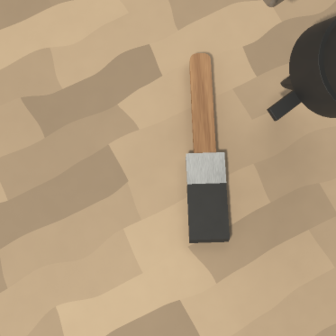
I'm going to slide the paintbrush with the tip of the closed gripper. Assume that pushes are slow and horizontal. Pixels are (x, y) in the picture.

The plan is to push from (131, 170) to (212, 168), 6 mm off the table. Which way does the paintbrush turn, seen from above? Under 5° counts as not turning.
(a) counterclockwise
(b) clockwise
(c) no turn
a

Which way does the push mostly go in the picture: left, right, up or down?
right
